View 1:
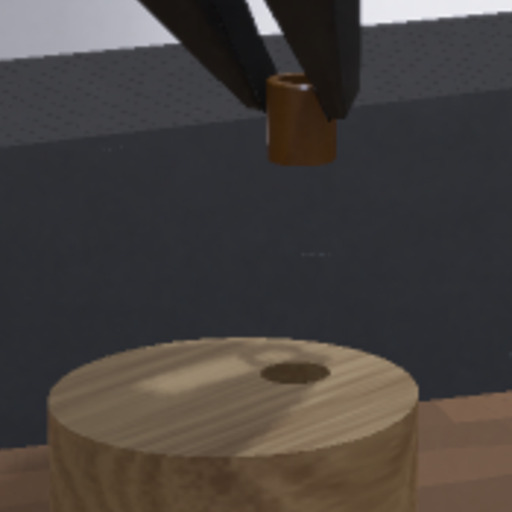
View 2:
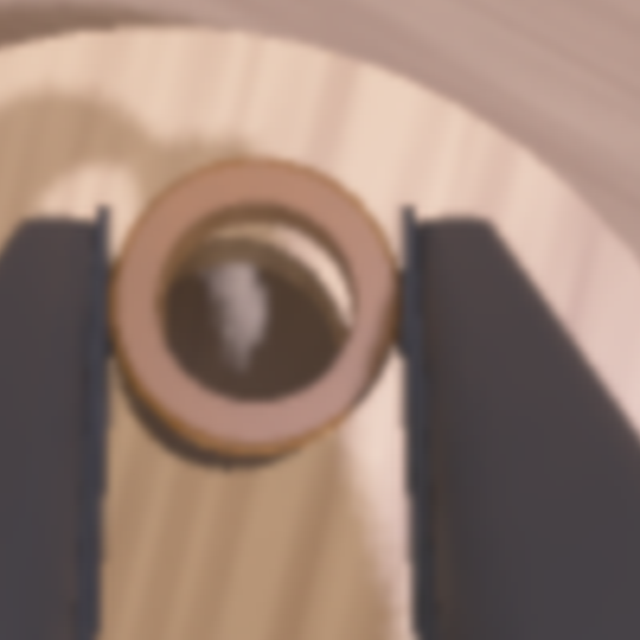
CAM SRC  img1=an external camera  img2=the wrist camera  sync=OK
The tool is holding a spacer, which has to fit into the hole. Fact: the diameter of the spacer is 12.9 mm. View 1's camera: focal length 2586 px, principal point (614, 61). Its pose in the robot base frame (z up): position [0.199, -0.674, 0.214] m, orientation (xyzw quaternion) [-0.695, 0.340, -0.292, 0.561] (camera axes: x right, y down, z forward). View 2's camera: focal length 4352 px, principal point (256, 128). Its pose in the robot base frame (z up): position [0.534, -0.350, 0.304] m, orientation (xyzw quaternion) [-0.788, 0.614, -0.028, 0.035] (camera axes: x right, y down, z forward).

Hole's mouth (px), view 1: (295, 372)
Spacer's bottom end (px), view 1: (301, 158)
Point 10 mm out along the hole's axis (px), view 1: (295, 322)
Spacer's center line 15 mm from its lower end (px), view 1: (301, 80)
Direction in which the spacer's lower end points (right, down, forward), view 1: [-0.02, 0.98, 0.20]
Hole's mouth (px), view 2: (232, 353)
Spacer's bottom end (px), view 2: (255, 318)
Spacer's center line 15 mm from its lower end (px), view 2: (255, 302)
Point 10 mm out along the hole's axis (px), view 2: (231, 346)
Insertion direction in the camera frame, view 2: [0.00, 0.09, 1.00]
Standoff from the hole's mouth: 42.5 mm
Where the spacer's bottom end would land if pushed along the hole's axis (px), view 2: (255, 352)
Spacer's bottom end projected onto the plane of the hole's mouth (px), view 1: (301, 373)
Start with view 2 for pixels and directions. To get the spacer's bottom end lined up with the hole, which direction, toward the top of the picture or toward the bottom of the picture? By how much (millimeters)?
Down, 0.1 mm
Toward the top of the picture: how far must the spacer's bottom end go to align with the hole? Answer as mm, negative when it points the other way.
-0.1
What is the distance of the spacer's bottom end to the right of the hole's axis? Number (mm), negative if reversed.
1.3
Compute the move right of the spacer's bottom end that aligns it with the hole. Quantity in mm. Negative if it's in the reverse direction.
-1.3
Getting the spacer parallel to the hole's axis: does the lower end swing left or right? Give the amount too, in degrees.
0 deg
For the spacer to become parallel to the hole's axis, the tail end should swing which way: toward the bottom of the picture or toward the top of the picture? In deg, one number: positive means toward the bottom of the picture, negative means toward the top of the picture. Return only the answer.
0
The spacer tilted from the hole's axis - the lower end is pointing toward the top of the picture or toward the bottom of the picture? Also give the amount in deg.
0 deg
